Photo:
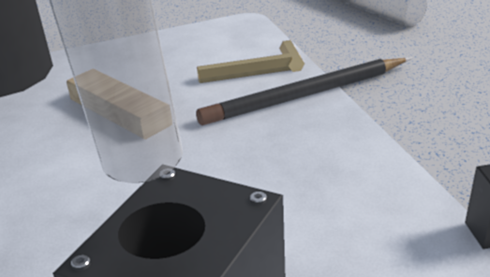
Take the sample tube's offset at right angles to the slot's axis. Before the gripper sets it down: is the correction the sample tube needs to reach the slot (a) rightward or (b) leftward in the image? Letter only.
a

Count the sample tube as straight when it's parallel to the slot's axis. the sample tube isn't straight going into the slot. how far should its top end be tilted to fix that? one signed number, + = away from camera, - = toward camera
+2°

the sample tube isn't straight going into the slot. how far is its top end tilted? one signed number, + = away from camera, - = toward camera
-2°

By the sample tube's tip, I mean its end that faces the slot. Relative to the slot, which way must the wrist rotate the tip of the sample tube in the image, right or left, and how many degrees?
Left, 3 degrees

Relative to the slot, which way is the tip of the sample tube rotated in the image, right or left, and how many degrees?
Right, 3 degrees

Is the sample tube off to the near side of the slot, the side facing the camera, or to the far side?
far

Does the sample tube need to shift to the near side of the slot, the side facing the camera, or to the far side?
near
